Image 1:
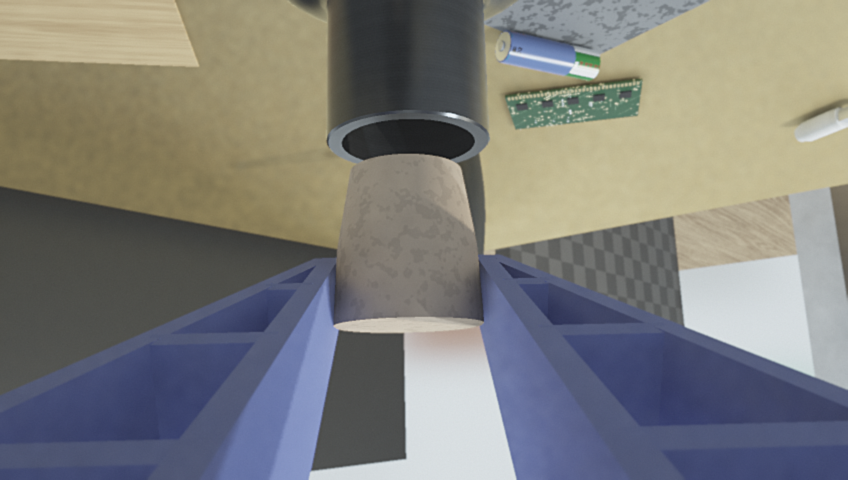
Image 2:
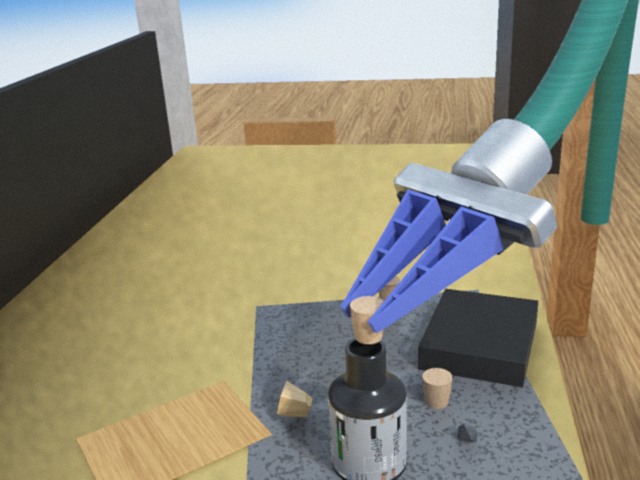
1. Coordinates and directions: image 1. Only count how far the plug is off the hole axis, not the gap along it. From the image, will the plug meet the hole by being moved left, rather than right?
No
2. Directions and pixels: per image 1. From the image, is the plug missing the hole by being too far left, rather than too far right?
Yes
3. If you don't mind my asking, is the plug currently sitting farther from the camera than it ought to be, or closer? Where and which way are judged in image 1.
closer
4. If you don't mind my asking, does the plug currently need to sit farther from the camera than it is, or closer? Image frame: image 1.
farther
